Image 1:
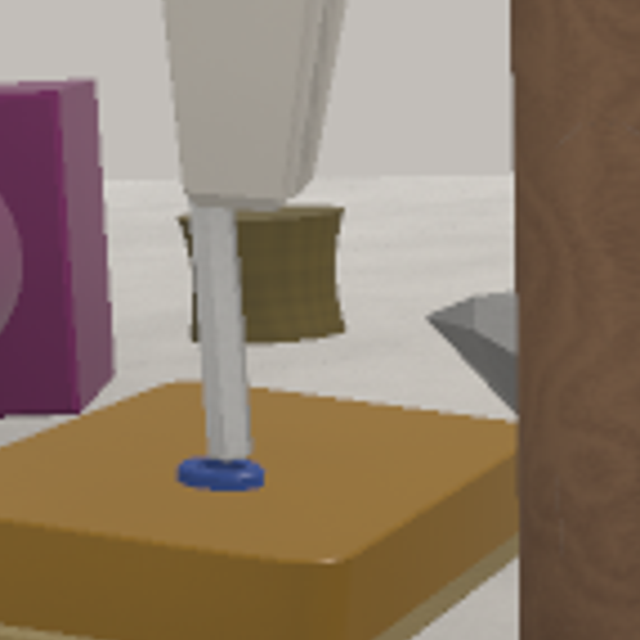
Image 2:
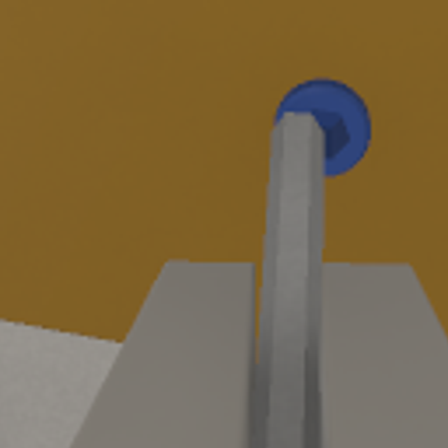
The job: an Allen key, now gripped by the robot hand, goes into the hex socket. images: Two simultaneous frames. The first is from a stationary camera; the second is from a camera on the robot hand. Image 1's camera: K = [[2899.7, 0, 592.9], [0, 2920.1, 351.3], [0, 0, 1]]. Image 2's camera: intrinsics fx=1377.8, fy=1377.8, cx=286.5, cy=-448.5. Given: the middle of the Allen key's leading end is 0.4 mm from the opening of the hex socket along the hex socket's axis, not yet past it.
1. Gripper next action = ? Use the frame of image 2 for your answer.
Tilt the Allen key's tail end 8 degrees towards the camera, pivoting on its leading end. Twist it 10 degrees clockwise, as seen from its tail end. Move the Allen key 2.1 mm right. Then guide it straight in.
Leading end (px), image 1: (230, 457)
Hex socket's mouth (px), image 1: (221, 465)
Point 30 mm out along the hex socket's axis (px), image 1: (240, 153)
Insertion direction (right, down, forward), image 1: [-0.08, 0.98, 0.17]
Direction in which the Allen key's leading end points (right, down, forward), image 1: [0.06, 0.99, 0.15]
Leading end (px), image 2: (298, 130)
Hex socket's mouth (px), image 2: (322, 134)
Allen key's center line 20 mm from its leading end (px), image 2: (291, 305)
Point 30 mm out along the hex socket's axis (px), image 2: (320, 368)
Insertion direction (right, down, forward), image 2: [0.03, -0.09, 1.00]
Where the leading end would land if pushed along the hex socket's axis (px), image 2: (298, 128)
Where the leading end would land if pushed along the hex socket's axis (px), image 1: (230, 461)
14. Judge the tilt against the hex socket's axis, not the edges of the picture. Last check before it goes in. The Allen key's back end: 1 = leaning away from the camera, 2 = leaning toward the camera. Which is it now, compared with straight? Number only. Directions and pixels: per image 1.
1
